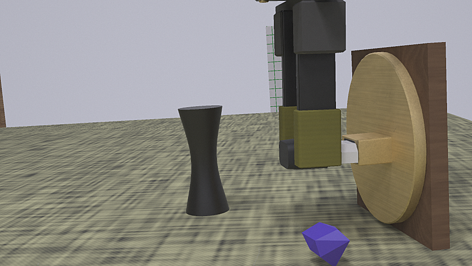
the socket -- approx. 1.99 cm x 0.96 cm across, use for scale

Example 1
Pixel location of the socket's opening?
(349, 150)

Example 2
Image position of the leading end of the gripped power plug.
(351, 150)

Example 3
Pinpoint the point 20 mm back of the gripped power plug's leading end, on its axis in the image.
(313, 152)

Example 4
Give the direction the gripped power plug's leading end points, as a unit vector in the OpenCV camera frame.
[0.99, -0.05, 0.14]

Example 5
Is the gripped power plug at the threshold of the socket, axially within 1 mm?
yes

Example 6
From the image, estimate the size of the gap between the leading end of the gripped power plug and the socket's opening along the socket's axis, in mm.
0.4

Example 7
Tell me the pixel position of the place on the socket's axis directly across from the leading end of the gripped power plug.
(349, 150)

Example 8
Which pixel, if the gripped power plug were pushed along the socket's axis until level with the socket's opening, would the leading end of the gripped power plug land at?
(352, 150)

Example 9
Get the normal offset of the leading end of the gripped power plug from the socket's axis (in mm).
3.4
